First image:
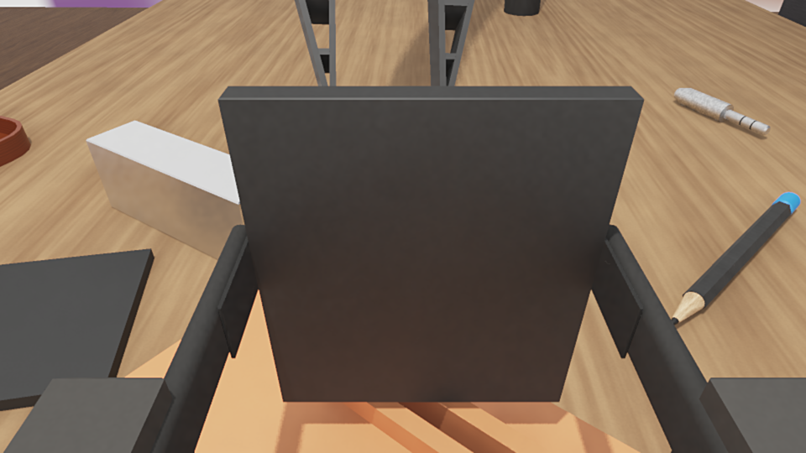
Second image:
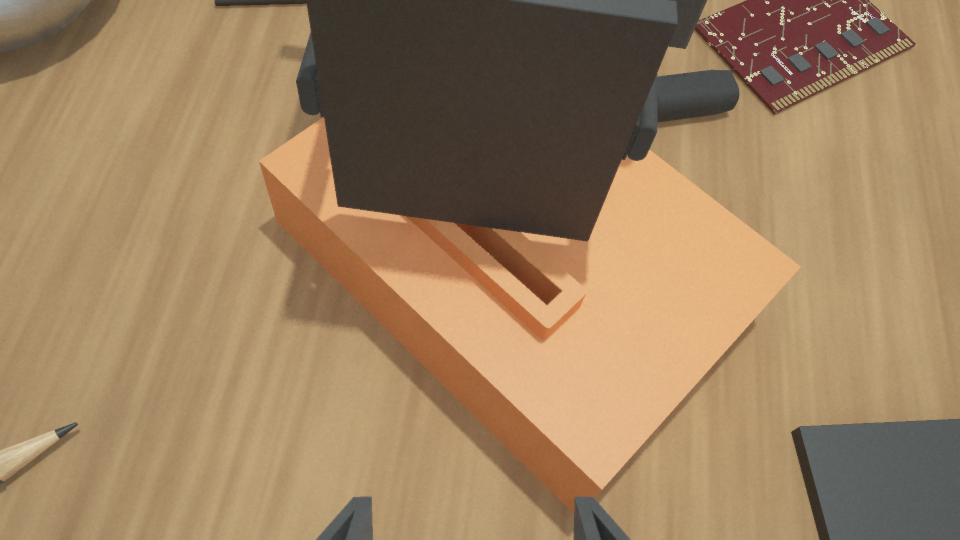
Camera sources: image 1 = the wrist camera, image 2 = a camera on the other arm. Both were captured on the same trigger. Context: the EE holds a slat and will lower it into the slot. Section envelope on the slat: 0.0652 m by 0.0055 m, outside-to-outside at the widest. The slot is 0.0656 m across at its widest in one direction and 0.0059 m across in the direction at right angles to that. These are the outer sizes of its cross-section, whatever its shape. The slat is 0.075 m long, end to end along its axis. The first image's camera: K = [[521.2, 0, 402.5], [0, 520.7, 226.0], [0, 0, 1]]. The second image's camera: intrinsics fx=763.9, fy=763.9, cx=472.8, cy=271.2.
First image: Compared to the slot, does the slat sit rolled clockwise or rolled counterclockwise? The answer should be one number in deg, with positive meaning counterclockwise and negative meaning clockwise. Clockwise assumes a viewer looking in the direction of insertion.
38
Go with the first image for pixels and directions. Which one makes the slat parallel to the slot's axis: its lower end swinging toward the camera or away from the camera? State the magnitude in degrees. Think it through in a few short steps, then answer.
Lower end at (420, 392)
50 mm back along its center line: (426, 222)
If it were straight, that would be at (426, 222)
The difference has a component of 0.0 px away from the camera
At about 3.1 px/mm, that's 0.0 / 3.1 = 0.0 mm
Its top leans asin(0.0 / 50) = 0° that way
So: 0°
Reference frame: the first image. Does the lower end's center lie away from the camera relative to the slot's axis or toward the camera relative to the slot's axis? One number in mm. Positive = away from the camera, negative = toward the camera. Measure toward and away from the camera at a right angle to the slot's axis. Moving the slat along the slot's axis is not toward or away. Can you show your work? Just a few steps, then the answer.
The first image: lower end at (420, 392), slot at (422, 405)
The second image: lower end at (464, 215), slot at (462, 216)
Let g be the gap along the axis, d the offset away from the first image's camera, and s the offset to the right in the first image
s ≈ -0.5 mm
In the first image it looks 2.8 mm out along the axis: 0.58 g + 0.81 d = 2.8
In the second image it looks 0.3 mm out along the axis: 0.53 g - 0.84 d + 0.07 s = 0.3
Solving: g = 2.9 mm, d = 1.4 mm
So: 1.4
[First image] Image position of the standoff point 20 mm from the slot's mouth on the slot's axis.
(424, 348)
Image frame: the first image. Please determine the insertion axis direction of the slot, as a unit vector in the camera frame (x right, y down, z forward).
[0.00, 0.81, 0.58]
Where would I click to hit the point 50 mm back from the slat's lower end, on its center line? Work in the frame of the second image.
(479, 84)
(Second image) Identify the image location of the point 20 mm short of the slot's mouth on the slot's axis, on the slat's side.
(467, 172)
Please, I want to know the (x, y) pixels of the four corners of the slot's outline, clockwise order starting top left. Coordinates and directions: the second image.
(370, 148), (386, 136), (562, 290), (546, 304)
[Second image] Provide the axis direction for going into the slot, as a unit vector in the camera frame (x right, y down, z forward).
[-0.07, 0.47, 0.88]
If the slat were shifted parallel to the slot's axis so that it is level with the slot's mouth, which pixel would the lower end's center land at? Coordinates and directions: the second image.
(463, 221)
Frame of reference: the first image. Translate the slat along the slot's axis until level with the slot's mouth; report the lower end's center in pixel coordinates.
(420, 399)
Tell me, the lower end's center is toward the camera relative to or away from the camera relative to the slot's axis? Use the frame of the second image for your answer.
toward
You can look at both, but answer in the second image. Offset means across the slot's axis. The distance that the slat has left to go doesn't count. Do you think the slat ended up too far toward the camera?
Yes
